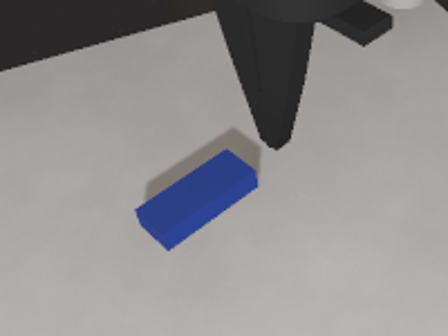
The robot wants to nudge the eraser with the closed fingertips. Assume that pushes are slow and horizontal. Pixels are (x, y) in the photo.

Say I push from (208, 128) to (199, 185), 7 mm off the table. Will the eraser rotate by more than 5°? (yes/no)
yes
